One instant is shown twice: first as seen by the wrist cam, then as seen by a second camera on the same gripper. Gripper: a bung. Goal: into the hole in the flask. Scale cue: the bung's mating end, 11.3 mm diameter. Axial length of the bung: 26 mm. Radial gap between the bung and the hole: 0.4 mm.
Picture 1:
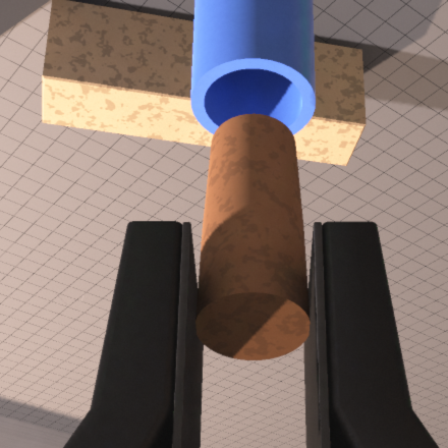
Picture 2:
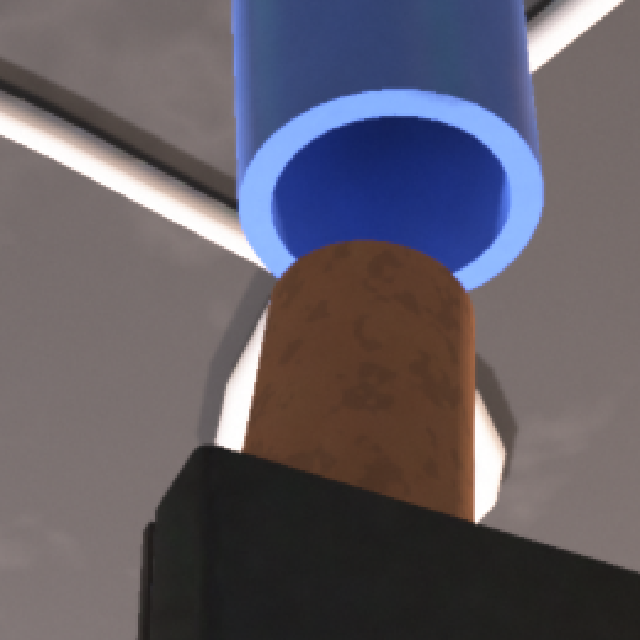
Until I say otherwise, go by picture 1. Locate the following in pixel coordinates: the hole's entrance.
(253,104)

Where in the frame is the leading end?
(253,146)

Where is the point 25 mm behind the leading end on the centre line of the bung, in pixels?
(252,316)

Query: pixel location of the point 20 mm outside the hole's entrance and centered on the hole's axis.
(252,241)

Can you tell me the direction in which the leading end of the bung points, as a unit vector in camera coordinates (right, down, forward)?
[-0.01, -0.85, 0.53]

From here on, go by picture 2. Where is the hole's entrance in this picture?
(391,206)

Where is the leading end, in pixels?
(371,317)

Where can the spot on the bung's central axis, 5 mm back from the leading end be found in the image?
(364,395)

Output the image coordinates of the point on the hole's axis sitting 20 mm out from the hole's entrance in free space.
(413,532)

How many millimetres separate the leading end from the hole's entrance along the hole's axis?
7.8 mm

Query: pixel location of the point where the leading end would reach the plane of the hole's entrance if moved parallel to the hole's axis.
(364,196)

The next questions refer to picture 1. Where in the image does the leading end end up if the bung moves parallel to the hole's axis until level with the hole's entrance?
(253,95)

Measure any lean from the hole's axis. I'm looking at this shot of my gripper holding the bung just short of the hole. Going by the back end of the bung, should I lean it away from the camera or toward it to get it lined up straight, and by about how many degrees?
Away from the camera, 8°

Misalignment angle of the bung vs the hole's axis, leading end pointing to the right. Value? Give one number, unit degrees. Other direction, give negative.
0

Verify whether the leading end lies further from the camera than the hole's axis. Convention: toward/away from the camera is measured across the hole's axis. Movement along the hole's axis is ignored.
no

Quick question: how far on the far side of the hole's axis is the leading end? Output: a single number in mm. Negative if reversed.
-1.6
